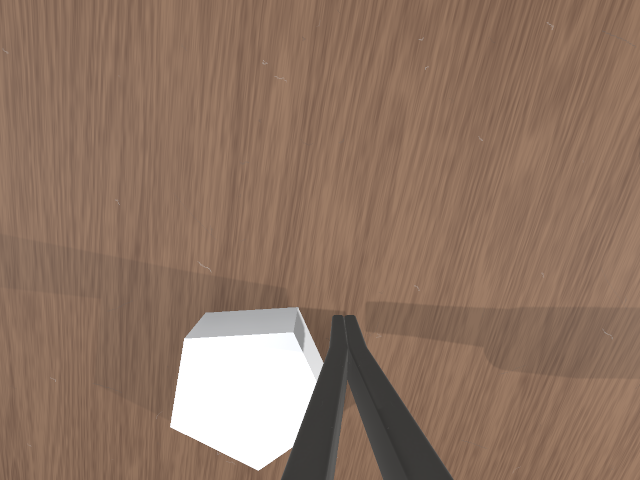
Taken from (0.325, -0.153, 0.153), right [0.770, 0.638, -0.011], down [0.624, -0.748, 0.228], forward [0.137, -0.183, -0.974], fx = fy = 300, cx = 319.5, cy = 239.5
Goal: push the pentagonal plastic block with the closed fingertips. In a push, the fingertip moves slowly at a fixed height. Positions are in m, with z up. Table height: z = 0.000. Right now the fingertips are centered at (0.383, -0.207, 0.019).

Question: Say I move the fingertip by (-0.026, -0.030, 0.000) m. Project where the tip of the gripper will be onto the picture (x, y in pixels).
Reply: (265, 344)

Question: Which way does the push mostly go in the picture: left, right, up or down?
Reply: left

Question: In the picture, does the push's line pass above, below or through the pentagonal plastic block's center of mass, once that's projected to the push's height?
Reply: Above it

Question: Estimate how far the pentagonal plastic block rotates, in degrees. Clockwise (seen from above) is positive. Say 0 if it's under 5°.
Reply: -20

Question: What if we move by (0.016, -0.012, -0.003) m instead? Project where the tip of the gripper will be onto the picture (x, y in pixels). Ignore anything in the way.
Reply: (351, 362)

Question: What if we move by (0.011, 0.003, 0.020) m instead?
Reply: (370, 365)
